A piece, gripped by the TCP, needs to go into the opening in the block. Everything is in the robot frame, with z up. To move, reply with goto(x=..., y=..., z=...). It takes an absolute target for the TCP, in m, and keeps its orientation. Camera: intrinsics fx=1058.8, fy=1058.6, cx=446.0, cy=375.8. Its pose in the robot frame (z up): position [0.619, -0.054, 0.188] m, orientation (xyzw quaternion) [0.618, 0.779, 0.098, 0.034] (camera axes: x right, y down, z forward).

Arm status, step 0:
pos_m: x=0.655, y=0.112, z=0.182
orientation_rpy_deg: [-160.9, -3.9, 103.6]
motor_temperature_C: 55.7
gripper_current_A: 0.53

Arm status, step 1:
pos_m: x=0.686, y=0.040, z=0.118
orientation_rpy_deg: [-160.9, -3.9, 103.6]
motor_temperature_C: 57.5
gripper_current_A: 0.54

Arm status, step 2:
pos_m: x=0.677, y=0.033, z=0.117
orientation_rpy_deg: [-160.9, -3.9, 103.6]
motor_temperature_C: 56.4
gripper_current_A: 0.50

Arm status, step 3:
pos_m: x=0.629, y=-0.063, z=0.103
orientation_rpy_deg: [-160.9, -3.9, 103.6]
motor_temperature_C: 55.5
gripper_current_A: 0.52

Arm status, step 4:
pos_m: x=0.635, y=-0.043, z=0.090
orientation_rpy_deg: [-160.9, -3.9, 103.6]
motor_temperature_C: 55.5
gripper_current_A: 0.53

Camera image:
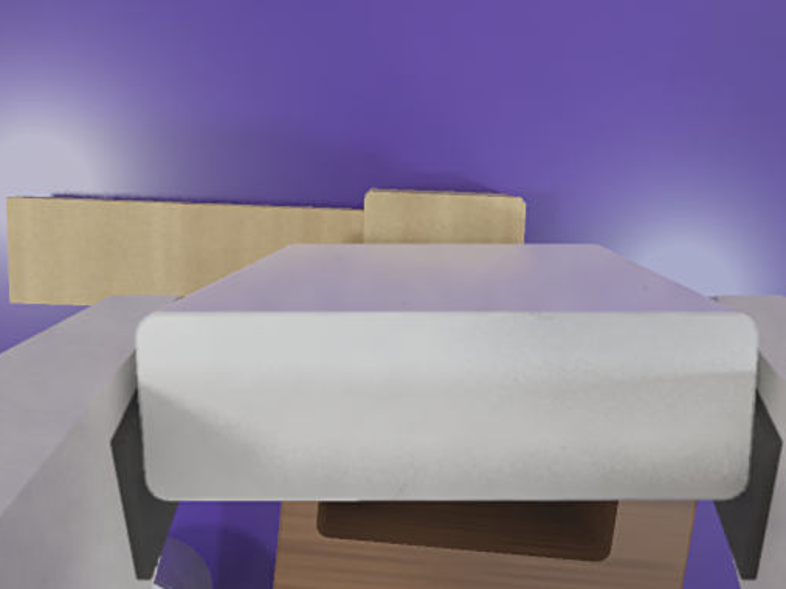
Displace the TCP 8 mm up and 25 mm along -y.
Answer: goto(x=0.635, y=-0.068, z=0.098)

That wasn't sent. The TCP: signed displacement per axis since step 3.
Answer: x=0.006, y=0.020, z=-0.013

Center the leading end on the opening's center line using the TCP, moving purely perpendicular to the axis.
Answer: goto(x=0.667, y=-0.031, z=0.090)
